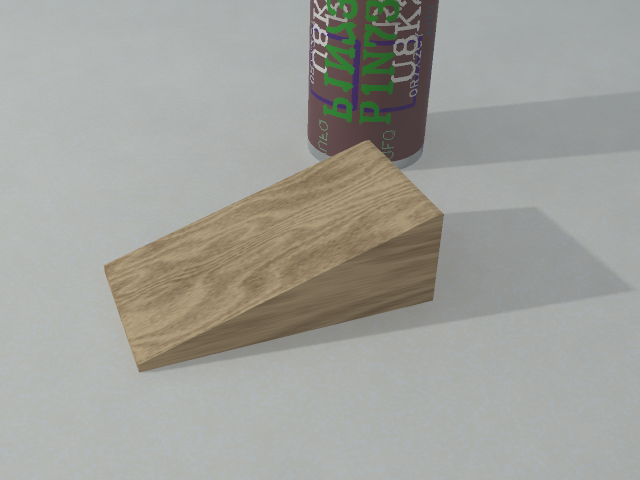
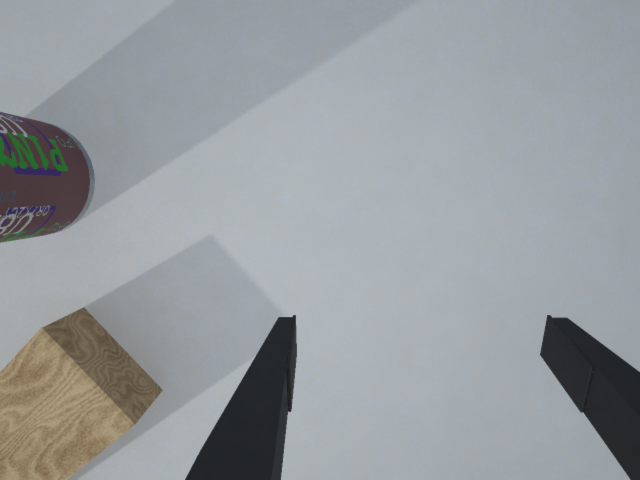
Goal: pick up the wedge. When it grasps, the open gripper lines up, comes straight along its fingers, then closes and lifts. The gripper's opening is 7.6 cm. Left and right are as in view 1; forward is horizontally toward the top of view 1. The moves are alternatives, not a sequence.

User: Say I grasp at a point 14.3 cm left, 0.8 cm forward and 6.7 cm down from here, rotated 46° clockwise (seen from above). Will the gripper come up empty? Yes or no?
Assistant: No

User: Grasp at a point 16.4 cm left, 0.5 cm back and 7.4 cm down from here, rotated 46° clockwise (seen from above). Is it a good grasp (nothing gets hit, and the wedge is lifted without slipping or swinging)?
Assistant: Yes.

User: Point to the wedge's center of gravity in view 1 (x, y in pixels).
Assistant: [304, 249]

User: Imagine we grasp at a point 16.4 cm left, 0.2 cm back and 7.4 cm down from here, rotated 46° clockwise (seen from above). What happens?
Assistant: It's held firmly, and lifts cleanly.
